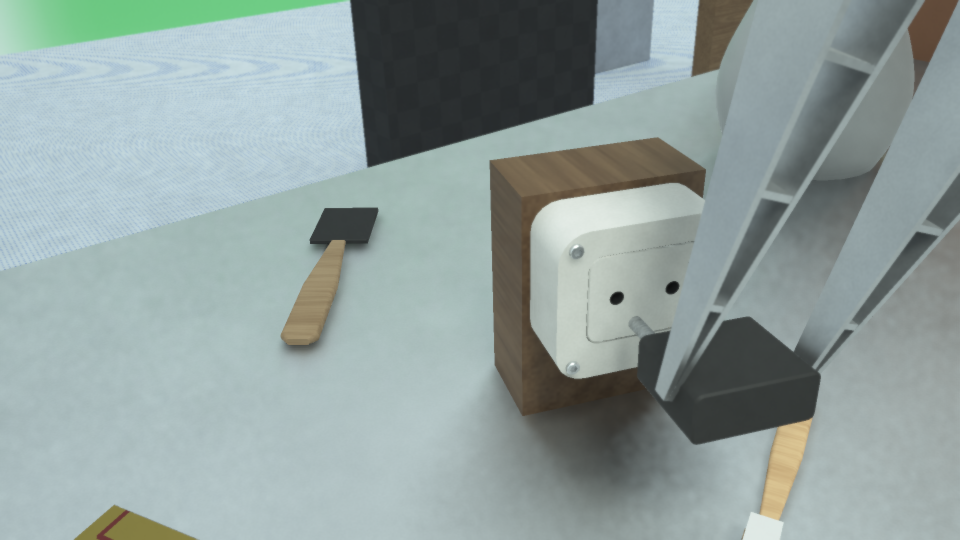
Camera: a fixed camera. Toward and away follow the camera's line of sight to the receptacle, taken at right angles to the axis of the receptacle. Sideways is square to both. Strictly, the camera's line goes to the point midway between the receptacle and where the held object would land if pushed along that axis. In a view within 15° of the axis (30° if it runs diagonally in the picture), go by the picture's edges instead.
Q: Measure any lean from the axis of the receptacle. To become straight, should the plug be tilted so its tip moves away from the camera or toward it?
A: It should be tilted so its tip moves toward the camera.
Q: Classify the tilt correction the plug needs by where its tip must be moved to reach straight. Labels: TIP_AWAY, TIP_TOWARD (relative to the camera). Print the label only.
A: TIP_TOWARD
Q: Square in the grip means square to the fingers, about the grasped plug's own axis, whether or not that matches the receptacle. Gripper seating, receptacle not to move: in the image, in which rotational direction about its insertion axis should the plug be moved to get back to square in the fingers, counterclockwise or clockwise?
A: Clockwise
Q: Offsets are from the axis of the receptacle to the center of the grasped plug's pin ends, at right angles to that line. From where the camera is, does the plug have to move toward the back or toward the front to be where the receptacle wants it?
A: front
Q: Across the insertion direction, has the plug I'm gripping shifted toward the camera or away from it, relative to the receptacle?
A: It has shifted away from the camera.
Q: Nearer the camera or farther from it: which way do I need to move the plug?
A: Nearer the camera.
